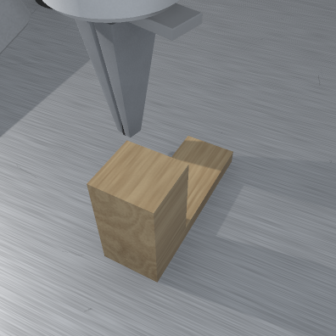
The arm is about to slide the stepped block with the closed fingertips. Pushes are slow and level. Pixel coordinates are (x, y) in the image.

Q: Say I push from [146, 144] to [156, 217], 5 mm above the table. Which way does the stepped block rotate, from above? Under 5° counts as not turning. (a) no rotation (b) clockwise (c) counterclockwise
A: b
